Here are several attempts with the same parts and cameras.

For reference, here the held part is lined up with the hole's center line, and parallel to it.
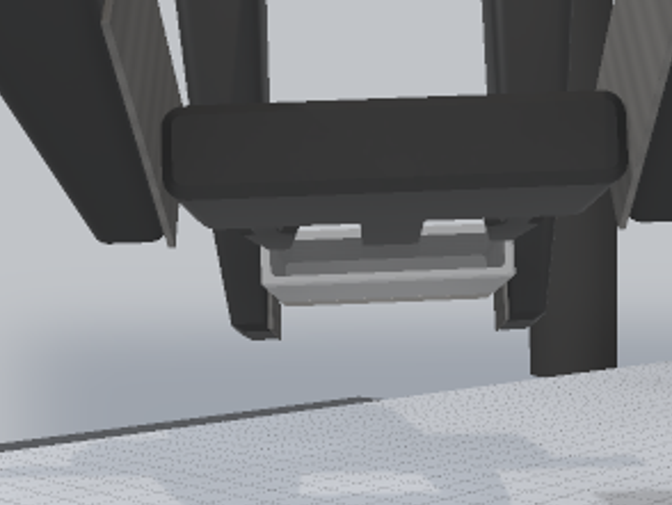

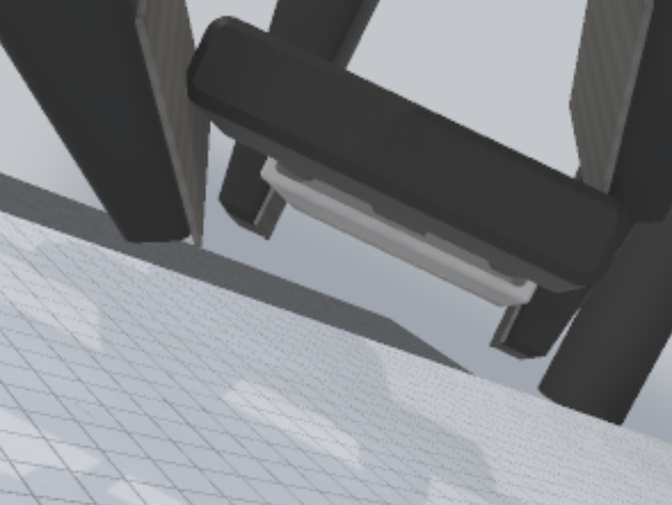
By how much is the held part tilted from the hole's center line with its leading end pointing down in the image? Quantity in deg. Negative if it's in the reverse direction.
0
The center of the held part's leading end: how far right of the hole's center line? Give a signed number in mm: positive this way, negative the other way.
0.1
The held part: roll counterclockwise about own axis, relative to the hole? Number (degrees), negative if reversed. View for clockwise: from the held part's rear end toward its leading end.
0
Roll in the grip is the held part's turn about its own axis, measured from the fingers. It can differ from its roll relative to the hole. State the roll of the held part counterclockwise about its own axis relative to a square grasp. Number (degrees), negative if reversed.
-28
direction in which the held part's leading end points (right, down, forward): [0.02, -0.01, 1.00]
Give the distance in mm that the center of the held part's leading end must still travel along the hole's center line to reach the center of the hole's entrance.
Can't tell exactly when looking along the axis: roughly 0 to 7 mm. A side view would settle it.

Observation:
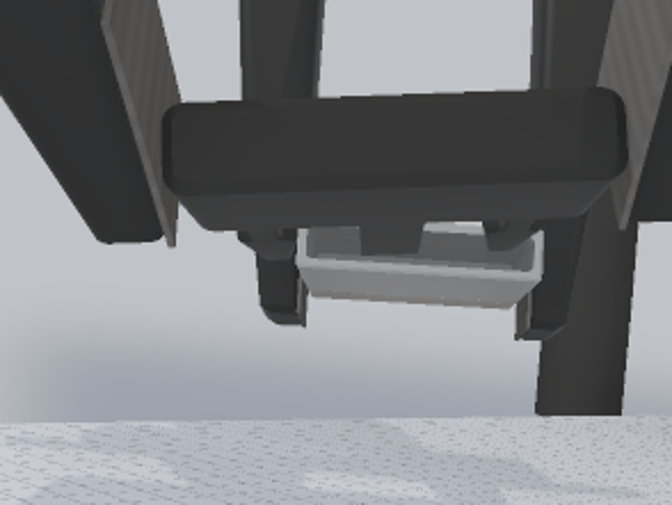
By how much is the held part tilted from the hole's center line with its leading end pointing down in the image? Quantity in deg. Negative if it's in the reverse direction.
0
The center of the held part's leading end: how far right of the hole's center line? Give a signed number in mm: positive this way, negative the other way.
-5.0
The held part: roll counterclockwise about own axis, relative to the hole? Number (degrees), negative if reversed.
6
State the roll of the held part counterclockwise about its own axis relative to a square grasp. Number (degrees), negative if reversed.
0
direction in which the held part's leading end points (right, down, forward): [-0.02, 0.09, 1.00]
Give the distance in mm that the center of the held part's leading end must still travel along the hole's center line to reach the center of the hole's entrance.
Can't tell exactly when looking along the axis: roughly 19 to 35 mm. A side view would settle it.

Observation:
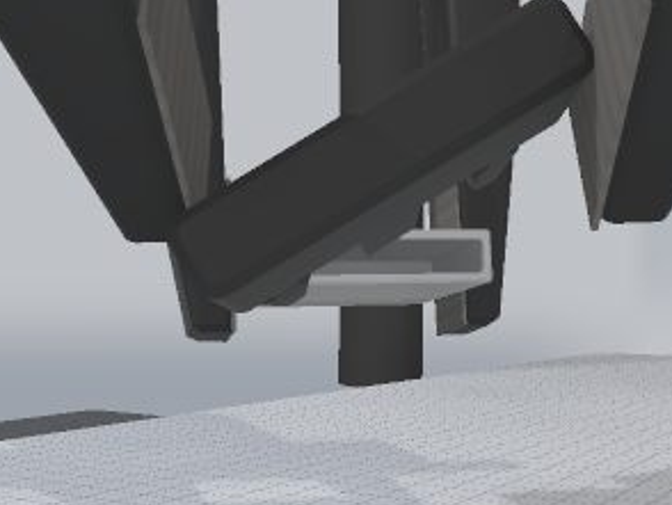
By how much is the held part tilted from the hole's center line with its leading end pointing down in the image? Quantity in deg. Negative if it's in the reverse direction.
-1
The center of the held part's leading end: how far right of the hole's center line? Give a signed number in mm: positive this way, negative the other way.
-5.3
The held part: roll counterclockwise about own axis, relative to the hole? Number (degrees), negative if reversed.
29
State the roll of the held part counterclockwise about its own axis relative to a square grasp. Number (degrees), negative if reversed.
29
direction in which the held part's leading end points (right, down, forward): [-0.02, 0.05, 1.00]
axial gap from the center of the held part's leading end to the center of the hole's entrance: 25.7 mm

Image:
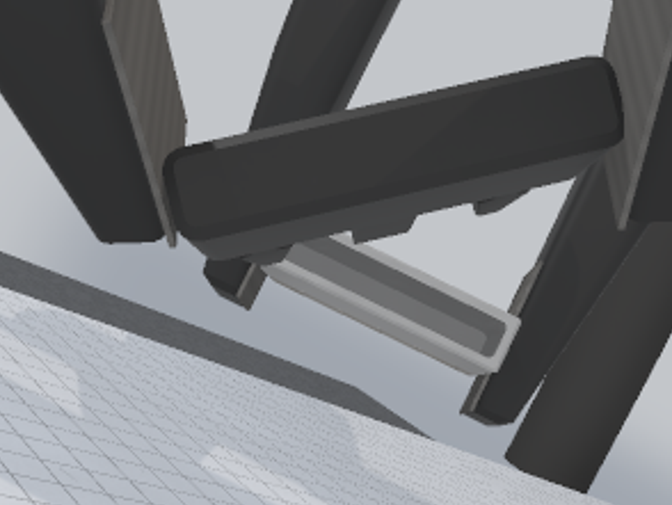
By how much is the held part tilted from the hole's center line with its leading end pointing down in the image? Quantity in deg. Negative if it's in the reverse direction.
-1
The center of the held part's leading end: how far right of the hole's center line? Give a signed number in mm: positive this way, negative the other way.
-0.8
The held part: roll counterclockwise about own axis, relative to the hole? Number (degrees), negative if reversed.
39
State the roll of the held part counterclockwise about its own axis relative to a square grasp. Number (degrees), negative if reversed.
11
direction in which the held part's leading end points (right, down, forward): [-0.06, 0.03, 1.00]
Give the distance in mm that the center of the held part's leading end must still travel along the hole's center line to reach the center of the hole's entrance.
Can't tell exactly when looking along the axis: roughly 2 to 16 mm. A side view would settle it.
